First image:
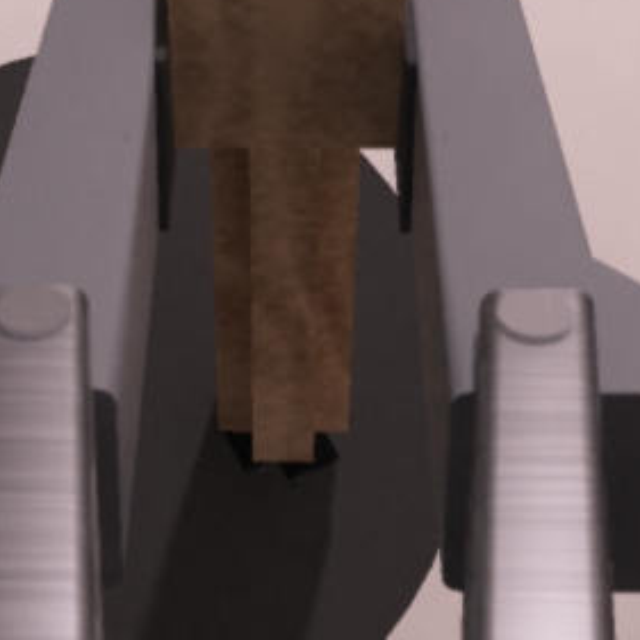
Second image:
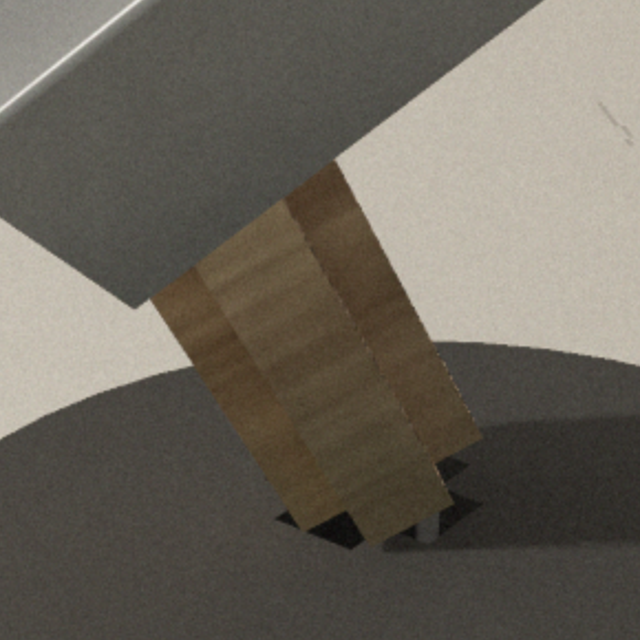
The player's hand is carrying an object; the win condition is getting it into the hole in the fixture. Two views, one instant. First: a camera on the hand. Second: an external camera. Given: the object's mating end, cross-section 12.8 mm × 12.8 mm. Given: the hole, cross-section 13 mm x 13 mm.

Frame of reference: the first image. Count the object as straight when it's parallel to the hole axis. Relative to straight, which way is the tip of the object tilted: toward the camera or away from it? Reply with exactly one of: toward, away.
away
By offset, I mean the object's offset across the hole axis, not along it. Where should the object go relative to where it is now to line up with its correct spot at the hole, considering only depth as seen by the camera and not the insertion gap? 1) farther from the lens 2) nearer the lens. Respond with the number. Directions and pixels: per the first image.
1
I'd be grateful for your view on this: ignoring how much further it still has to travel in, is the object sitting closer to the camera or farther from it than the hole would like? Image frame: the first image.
closer
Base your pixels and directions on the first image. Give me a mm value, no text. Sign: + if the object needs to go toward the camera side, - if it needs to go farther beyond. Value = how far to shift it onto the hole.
-1.0
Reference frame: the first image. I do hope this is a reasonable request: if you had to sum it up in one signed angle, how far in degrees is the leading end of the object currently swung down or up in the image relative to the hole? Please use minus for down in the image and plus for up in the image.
-31.2°
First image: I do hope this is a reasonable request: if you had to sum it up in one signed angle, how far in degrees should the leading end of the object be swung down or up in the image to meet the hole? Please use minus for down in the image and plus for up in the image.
+31.2°
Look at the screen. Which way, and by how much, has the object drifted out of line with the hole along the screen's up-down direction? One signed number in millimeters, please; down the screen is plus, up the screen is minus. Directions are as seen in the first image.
-0.9 mm
